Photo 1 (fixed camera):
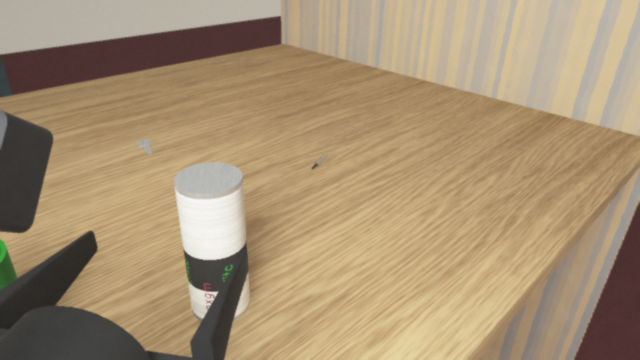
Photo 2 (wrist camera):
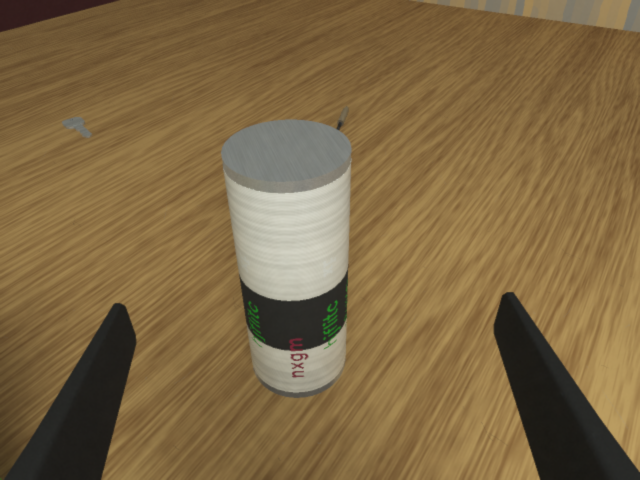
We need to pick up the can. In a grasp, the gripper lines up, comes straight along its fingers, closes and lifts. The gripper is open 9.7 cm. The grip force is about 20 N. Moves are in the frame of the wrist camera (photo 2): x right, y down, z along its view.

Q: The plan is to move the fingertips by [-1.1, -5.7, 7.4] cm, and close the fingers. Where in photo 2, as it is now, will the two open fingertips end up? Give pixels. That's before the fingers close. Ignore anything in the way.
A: [171, 152] and [408, 146]

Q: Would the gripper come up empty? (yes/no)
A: no

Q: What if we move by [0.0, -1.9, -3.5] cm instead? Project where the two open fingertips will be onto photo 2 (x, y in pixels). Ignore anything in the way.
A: [64, 254] and [559, 241]

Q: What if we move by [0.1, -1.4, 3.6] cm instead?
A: [174, 263] and [464, 255]
